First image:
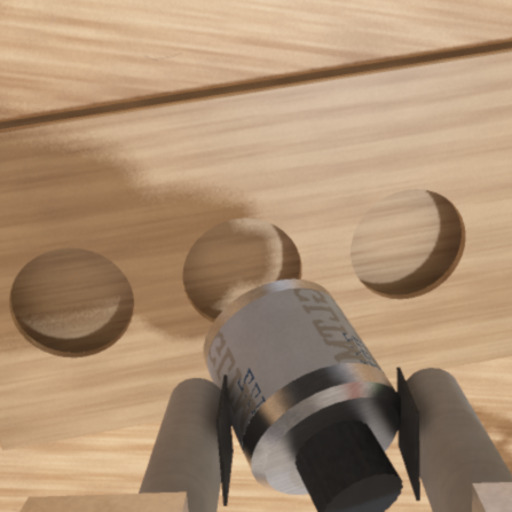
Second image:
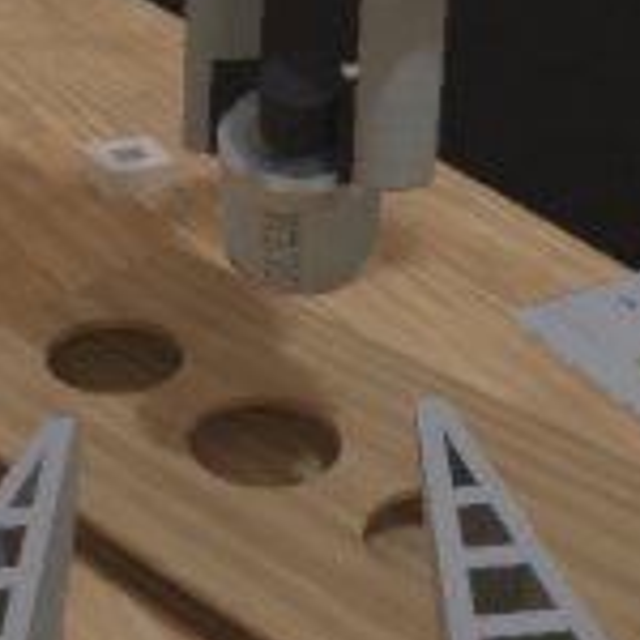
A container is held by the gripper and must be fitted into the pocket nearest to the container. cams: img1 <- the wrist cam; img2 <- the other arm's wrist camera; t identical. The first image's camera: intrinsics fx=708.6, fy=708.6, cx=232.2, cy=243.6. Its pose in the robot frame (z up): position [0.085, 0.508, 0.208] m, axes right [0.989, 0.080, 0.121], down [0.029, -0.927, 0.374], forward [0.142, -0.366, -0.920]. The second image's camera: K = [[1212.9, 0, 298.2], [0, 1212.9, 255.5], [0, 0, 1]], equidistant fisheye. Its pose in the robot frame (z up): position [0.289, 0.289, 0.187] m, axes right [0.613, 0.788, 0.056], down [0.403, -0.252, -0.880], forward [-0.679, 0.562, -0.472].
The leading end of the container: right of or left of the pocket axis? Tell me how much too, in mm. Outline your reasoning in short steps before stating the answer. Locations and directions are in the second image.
Leading end at (300, 244), pocket at (264, 439)
Gap along the axis ≈ 46.8 mm
Pushed straight in, it lands at (289, 425)
Its miss has a component of 23.5 px right
Scale that way ≈ 4.41 px/mm
Offset = 23.5 / 4.41 = 5.3 mm
Final answer: 5.3 mm right
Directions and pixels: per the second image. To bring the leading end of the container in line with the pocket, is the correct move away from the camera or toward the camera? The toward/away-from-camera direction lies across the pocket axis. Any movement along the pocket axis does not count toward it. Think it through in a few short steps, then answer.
The second image: leading end at (300, 244), pocket at (264, 439)
The first image: leading end at (268, 328), pocket at (242, 274)
Let g be the gap along the axis, d the offset away from the second image's camera, and s the offset to the right in the second image
s ≈ 5.3 mm
In the second image it looks 41.0 mm out along the axis: 0.8 g + 0.6 d - 0.01 s = 41.0
In the first image it looks 13.3 mm out along the axis: 0.43 g - 0.78 d - 0.45 s = 13.3
Solving: g = 47.0 mm, d = 5.8 mm
Final answer: Toward
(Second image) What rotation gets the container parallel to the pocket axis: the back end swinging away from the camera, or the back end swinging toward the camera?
Away
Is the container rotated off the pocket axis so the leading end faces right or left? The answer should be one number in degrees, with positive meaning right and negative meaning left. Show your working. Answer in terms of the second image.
Leading end at (300, 244)
30 mm back along its center line: (301, 139)
If it were straight, that would be at (309, 110)
The difference has a component of 6.7 px left
At about 5.13 px/mm, that's 6.7 / 5.13 = 1.3 mm
Its back end leans asin(1.3 / 30) = 2° that way, so its leading end points right
Final answer: +2
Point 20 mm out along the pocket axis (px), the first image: (253, 306)
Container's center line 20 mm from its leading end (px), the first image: (304, 395)
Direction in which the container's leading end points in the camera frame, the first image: [-0.33, -0.59, 0.73]
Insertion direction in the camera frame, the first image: [-0.12, -0.37, 0.92]
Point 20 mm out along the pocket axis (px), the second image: (268, 365)
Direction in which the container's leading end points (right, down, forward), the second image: [0.00, 0.66, 0.75]
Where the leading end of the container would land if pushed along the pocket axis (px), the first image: (240, 249)
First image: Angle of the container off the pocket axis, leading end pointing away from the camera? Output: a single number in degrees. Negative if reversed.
-19
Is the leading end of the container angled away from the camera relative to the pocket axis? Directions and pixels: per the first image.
No
